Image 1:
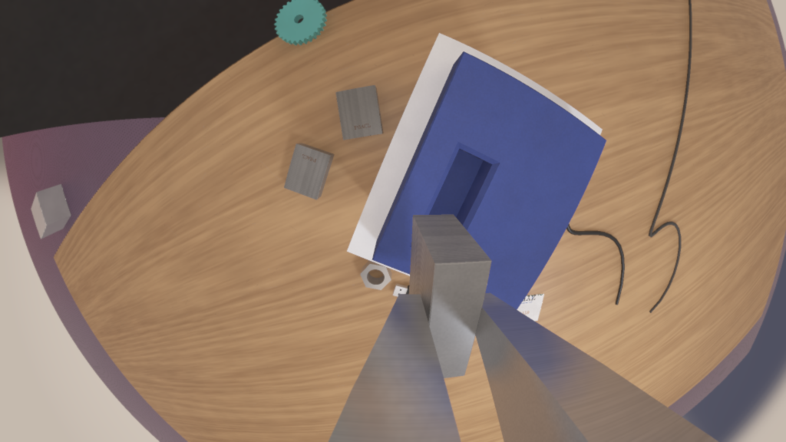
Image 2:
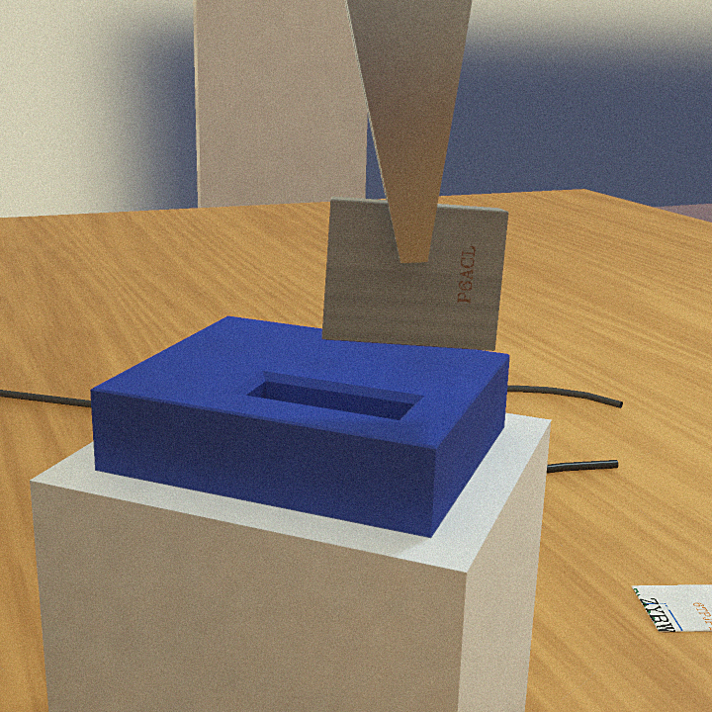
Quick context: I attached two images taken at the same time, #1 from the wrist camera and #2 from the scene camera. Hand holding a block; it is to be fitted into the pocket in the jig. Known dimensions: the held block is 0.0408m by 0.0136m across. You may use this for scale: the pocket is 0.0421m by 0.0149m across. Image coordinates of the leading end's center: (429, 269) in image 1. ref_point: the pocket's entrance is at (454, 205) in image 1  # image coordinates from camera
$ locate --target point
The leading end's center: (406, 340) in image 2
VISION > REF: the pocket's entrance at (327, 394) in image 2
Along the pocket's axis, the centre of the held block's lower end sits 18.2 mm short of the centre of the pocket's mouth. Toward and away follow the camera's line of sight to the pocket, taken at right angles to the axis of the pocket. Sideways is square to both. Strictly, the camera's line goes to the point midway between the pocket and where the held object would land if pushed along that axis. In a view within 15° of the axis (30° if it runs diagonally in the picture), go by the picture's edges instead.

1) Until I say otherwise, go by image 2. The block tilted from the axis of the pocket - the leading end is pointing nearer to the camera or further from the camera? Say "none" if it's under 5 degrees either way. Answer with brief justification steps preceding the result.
If it were straight, the block would be seen about 73° from end-on
It's seen about 80° from end-on
Its tail end leans 80 - 73 = 7° further from the camera, so its leading end points nearer to the camera
Final answer: nearer
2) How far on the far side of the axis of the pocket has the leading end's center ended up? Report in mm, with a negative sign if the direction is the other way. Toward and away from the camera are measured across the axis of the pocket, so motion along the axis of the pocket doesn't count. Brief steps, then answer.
Image 2: leading end at (406, 340), pocket at (327, 394)
Image 1: leading end at (429, 269), pocket at (454, 205)
Let g be the gap along the axis, d the offset away from image 2's camera, and s the offset to the right in image 2
s ≈ 19.2 mm
In image 2 it looks 13.3 mm out along the axis: 0.94 g + 0.35 d - 0.01 s = 13.3
In image 1 it looks -19.9 mm across the axis (right is positive): 0.77 d - 0.64 s = -19.9
Solving: g = 18.0 mm, d = -9.9 mm
Final answer: -9.9
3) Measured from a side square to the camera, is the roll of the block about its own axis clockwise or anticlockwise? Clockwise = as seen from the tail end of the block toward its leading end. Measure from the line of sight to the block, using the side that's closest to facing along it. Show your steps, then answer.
Across its leading end, its midline runs from (321, 334) to (490, 345)
Square to the camera, that would run from (322, 333) to (491, 347)
So it's rolled about 5° anticlockwise
Final answer: anticlockwise
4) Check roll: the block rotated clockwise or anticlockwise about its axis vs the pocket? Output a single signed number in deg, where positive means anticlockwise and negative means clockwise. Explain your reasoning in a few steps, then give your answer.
Across its leading end, its midline runs from (321, 334) to (490, 345)
Matched to the pocket, that would run from (328, 329) to (489, 351)
So it's rolled about 22° anticlockwise
Final answer: 22
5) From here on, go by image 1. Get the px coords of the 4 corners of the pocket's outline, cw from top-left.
(460, 148), (493, 164), (448, 256), (415, 243)
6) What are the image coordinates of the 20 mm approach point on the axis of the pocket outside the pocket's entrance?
(465, 220)
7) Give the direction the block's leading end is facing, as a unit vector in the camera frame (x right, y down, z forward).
[-0.09, -0.35, 0.93]
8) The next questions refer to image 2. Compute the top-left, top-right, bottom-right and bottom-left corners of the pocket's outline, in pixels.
(240, 391), (265, 373), (414, 396), (396, 416)
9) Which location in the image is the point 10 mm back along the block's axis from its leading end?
(409, 299)
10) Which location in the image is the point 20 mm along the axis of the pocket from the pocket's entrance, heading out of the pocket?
(328, 319)
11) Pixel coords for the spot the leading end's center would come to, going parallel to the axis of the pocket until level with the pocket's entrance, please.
(403, 410)
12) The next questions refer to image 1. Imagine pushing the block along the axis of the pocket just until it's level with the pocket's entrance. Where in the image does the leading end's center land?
(425, 248)
